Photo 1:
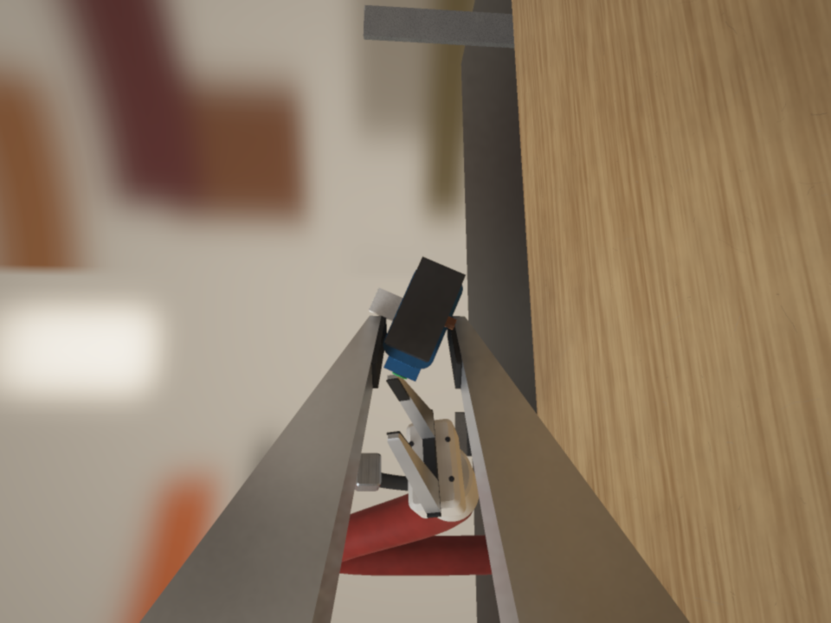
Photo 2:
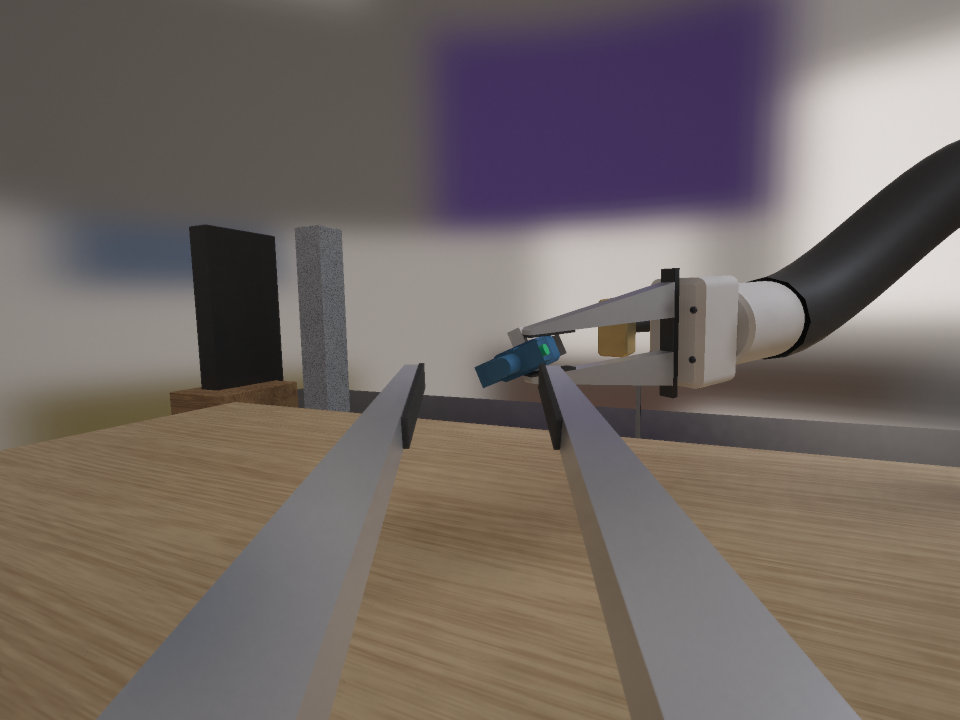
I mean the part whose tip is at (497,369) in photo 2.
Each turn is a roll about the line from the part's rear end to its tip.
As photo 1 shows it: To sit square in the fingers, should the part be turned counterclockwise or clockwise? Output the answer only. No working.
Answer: counterclockwise
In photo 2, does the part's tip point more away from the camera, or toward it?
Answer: toward
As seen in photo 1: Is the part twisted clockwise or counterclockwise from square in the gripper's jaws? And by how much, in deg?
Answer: clockwise, 23 degrees
